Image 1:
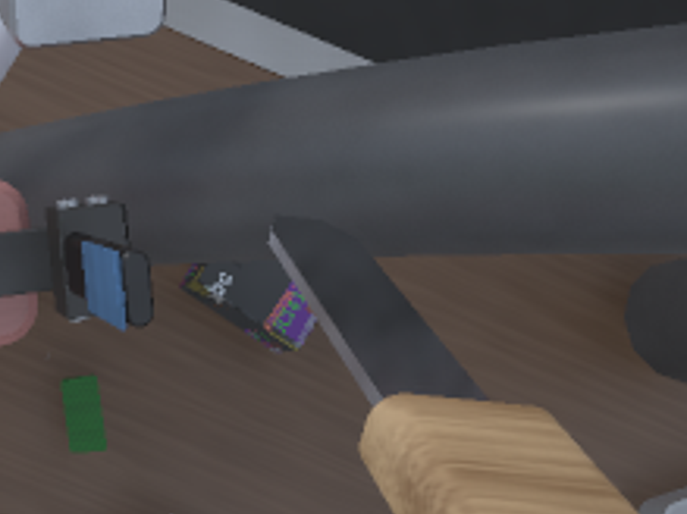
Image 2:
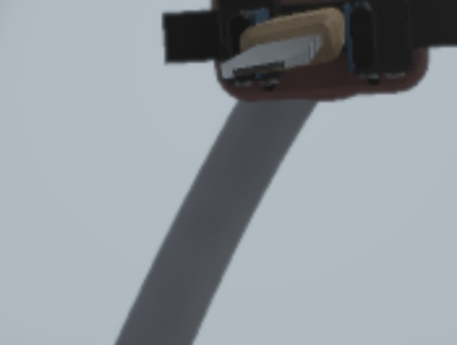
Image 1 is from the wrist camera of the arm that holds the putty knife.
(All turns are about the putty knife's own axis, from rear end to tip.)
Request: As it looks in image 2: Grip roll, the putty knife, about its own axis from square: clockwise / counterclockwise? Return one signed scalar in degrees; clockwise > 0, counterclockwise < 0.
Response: -6.7
